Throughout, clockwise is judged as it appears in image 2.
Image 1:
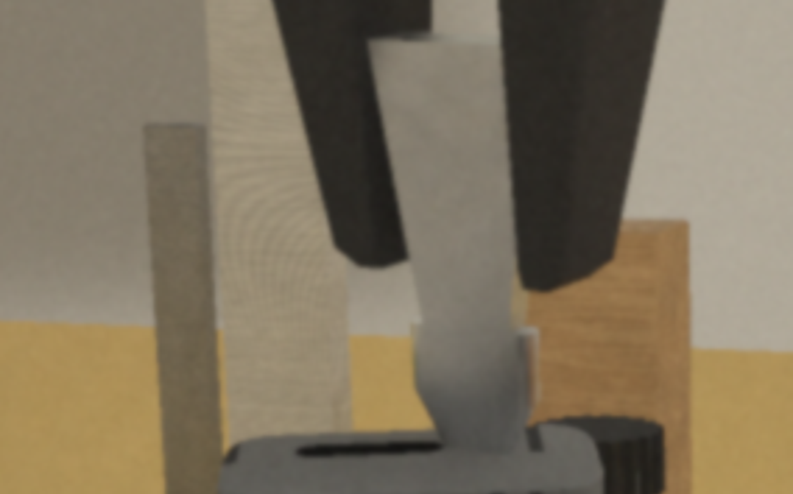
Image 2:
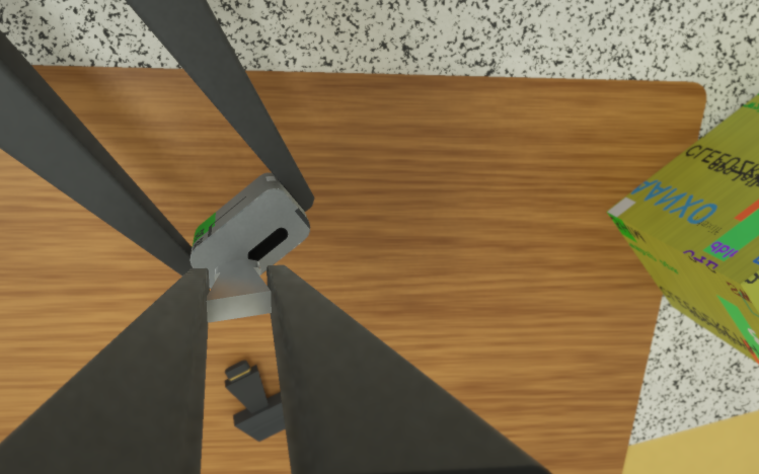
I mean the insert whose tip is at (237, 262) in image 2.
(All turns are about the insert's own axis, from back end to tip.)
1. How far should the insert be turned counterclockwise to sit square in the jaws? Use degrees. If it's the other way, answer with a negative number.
-7
